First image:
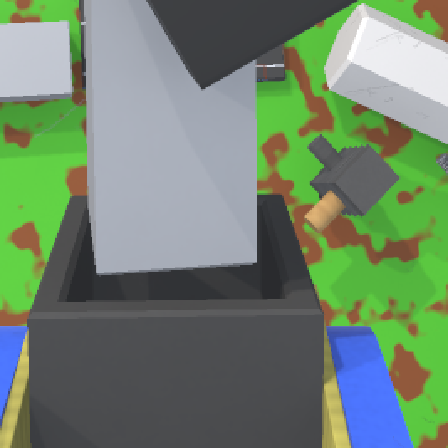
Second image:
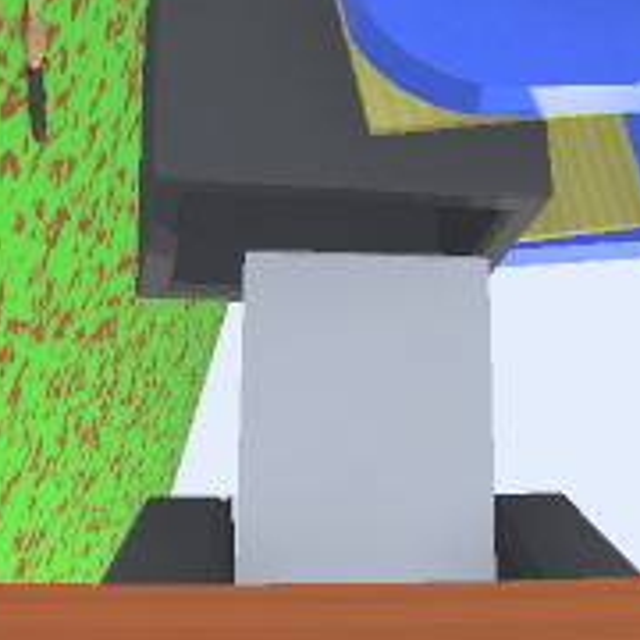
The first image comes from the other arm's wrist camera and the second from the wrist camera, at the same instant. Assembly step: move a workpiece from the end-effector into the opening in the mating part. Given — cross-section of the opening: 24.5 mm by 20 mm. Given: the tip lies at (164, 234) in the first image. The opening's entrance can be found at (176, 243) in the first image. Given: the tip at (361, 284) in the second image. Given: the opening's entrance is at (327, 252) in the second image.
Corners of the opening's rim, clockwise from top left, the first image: (91, 202), (261, 200), (287, 295), (64, 298)
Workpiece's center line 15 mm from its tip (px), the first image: (162, 86)
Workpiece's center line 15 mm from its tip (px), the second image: (360, 461)
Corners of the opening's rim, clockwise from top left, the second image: (189, 194), (506, 212), (441, 301), (169, 289)
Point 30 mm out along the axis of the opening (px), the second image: (334, 619)
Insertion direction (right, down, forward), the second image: [-0.01, -0.96, 0.28]
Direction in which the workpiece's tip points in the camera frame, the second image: [0.02, -0.96, 0.28]
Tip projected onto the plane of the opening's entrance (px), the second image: (360, 259)
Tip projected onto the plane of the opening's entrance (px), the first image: (164, 255)

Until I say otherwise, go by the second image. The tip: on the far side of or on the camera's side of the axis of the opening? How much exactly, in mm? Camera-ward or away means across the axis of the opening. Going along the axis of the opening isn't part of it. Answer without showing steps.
1.8 mm to the far side

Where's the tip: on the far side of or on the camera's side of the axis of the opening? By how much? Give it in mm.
1.8 mm to the far side

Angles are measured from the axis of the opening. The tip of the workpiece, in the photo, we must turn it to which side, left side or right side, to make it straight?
left

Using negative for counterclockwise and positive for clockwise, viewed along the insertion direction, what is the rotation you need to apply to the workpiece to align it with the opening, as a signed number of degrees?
+8°

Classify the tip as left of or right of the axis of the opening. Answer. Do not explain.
Right

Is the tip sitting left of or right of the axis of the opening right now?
Right

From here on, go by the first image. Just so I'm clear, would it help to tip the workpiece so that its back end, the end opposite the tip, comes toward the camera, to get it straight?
Yes

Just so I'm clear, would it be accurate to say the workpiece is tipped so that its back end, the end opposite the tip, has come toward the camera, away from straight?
No
